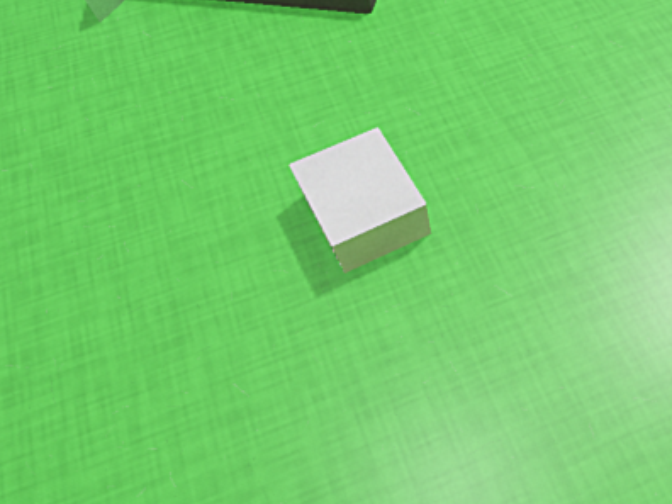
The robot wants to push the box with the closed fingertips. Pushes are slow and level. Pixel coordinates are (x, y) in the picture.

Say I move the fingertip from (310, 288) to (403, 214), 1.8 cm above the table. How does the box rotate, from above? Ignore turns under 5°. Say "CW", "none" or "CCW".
CCW
